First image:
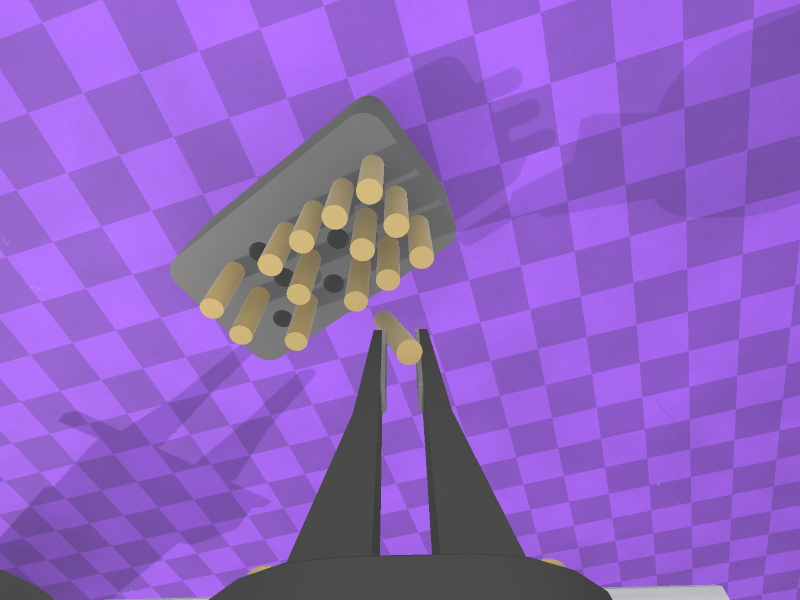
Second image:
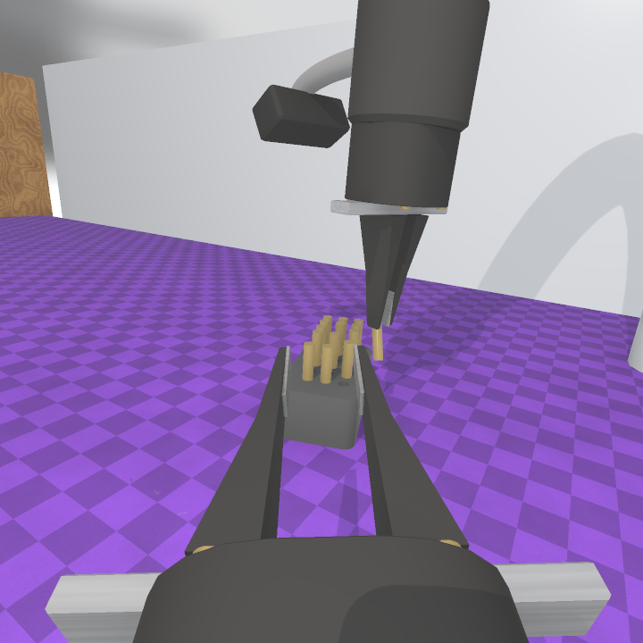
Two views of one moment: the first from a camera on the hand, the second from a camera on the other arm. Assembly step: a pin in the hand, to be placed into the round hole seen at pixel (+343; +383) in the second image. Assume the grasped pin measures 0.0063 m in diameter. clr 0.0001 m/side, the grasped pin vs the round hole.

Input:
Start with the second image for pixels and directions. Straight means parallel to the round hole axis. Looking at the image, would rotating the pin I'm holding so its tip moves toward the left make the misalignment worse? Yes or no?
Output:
No
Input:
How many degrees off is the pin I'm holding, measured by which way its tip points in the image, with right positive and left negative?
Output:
8°
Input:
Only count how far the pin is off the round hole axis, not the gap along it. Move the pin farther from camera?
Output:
No
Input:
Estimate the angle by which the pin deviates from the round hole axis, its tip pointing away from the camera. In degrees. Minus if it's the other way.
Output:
-21
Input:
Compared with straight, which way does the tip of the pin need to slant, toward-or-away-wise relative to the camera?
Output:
Away from the camera
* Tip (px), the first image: (383, 320)
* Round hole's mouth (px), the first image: (283, 318)
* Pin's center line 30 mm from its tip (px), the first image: (403, 344)
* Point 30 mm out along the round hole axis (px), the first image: (261, 377)
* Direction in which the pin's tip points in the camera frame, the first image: [-0.19, -0.16, 0.97]
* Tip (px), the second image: (378, 360)
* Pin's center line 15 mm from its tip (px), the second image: (377, 336)
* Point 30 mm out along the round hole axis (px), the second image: (347, 335)
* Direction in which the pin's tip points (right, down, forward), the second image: [0.03, 1.00, -0.06]
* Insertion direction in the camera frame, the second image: [-0.06, 0.95, 0.32]
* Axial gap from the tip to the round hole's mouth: 5.9 mm
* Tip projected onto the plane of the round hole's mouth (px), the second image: (377, 368)
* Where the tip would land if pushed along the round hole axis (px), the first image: (384, 310)
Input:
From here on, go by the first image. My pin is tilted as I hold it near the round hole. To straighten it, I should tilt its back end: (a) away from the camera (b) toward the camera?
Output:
a
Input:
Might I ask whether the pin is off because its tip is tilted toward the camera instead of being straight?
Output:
No
